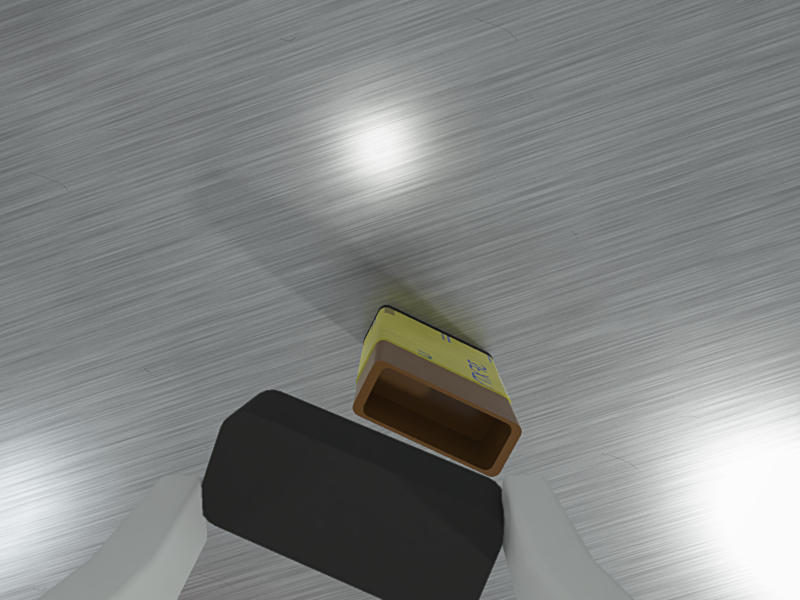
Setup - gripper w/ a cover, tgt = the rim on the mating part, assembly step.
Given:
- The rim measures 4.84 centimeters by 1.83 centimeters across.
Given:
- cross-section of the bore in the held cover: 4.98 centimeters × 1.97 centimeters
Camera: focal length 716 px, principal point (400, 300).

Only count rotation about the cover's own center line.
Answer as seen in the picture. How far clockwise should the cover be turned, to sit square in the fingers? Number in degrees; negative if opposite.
-20
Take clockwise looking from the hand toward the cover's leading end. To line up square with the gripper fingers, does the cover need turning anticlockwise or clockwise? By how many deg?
Anticlockwise, 20°
